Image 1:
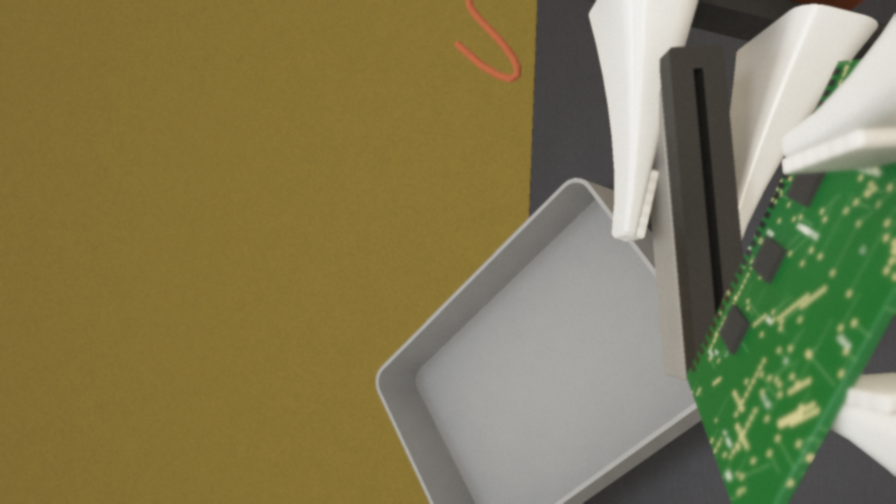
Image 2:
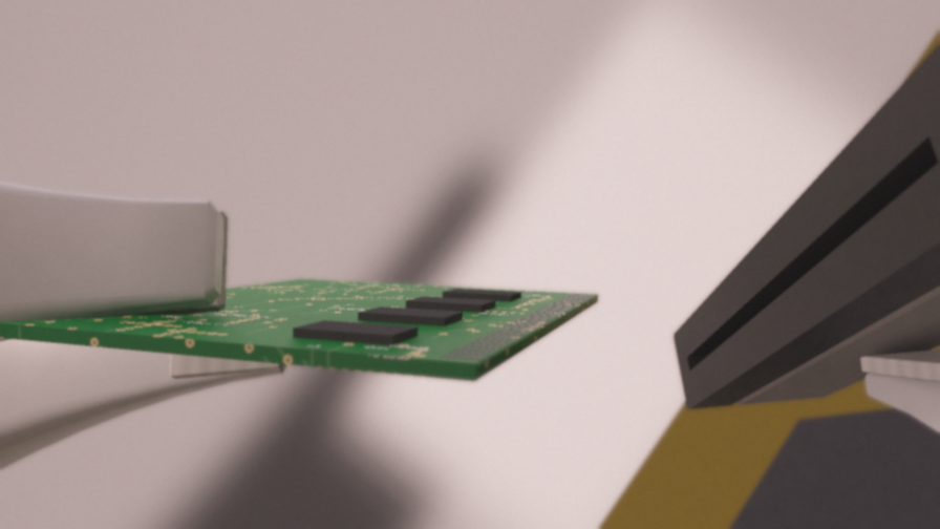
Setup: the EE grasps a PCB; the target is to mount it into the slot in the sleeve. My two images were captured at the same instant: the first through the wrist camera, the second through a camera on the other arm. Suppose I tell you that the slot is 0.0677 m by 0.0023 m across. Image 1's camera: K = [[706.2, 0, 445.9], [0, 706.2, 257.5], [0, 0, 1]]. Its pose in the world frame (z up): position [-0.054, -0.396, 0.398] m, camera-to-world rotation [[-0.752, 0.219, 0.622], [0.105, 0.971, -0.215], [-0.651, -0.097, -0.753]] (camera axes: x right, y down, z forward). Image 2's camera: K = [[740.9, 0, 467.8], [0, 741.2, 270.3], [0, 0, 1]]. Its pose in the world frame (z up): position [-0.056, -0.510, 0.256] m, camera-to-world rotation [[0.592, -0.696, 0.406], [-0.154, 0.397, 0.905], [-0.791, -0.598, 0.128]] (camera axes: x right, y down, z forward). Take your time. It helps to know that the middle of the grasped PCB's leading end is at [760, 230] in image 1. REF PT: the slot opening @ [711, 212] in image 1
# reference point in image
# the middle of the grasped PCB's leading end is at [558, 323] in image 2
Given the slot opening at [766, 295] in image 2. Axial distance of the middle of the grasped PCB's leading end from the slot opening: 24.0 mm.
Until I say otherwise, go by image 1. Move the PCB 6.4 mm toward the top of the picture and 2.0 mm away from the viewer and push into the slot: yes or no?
No. Tilt the PCB's rear end 13° toward the top of the picture and 17° away from the viewer, pivoting on its leading end. Turn it 24° anticlockwise, as seen from its rear end. Then make that move, and guide it straight in.

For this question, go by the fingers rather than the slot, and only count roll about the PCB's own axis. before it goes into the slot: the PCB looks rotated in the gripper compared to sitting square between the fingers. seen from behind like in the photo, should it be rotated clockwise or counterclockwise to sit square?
counterclockwise
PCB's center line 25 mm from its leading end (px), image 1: [798, 261]
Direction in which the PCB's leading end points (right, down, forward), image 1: [0.18, -0.24, 0.95]
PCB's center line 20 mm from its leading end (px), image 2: [412, 313]
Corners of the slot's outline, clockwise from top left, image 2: [687, 356], [924, 139], [934, 166], [690, 370]
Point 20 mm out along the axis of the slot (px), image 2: [599, 309]
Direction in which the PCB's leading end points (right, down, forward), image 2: [0.95, 0.04, -0.32]
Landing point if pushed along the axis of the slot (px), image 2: [745, 307]
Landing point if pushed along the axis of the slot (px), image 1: [710, 241]
